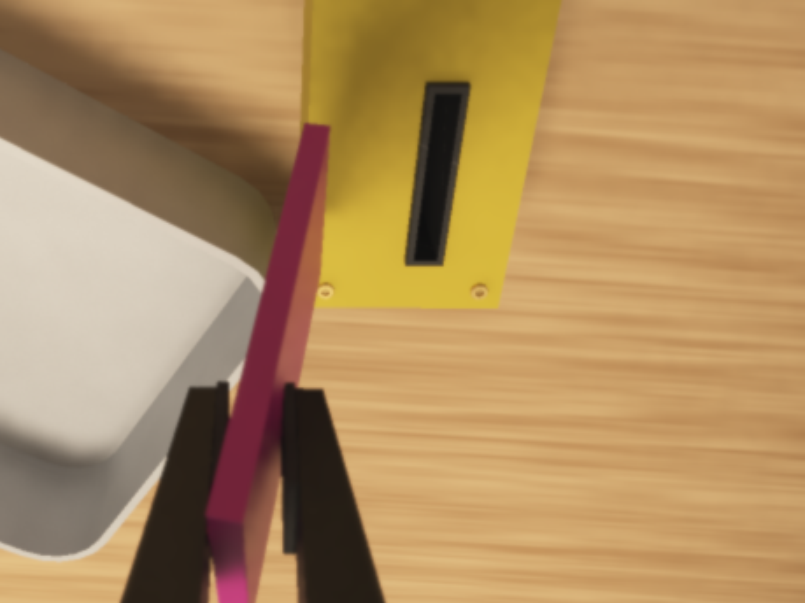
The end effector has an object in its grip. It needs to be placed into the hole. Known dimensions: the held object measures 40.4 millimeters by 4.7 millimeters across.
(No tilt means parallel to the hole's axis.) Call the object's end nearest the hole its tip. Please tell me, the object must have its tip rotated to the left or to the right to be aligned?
To the left.
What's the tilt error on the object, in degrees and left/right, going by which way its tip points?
14° right
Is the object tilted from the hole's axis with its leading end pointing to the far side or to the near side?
near side
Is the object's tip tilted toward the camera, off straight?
Yes.
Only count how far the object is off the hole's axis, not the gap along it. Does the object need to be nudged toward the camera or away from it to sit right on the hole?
Away from it
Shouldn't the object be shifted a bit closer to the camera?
No
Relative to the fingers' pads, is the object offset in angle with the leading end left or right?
right
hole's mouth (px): (436, 183)
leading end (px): (313, 203)
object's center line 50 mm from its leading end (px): (265, 423)
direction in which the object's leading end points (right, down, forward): [0.21, -0.75, 0.63]
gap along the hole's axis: 17.5 mm
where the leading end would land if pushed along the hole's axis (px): (309, 161)
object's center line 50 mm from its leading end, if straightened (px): (329, 377)
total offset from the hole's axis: 27.9 mm
